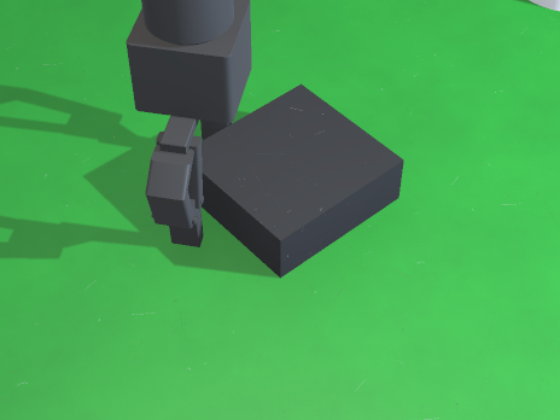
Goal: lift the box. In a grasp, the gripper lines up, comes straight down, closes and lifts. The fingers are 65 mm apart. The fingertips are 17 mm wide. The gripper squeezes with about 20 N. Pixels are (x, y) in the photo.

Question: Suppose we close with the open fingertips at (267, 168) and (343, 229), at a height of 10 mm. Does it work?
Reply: No
